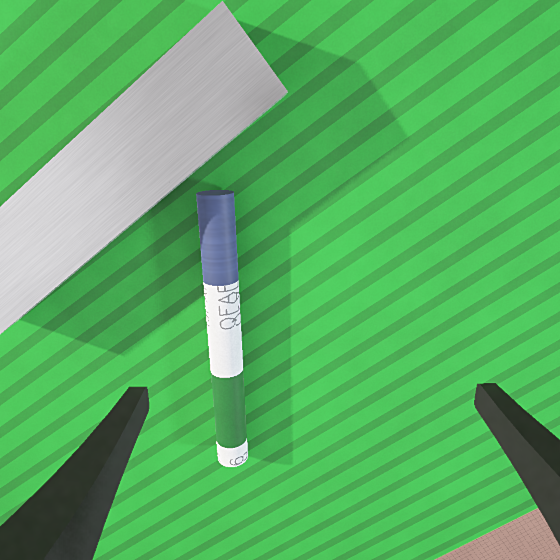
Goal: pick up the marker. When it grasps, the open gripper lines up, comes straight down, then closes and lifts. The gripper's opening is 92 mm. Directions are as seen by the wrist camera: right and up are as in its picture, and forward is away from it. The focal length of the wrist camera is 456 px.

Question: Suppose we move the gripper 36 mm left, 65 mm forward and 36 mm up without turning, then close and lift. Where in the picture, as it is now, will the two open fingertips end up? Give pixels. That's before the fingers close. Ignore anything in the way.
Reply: (106, 272) and (324, 270)

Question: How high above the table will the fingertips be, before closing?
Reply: 23 mm

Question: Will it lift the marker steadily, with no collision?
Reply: No

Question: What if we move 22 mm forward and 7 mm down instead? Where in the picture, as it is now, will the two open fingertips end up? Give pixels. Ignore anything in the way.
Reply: (168, 400) and (446, 397)

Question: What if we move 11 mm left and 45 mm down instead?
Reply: (110, 555) and (437, 551)

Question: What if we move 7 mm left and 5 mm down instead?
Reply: (122, 414) and (449, 411)

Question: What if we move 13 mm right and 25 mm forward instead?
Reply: (207, 377) and (480, 374)

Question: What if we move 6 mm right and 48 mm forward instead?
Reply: (200, 364) and (438, 362)

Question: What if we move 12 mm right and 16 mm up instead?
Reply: (189, 338) and (516, 335)

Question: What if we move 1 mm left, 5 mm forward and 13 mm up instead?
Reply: (150, 347) and (464, 345)

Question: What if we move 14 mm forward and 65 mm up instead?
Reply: (161, 176) and (456, 175)
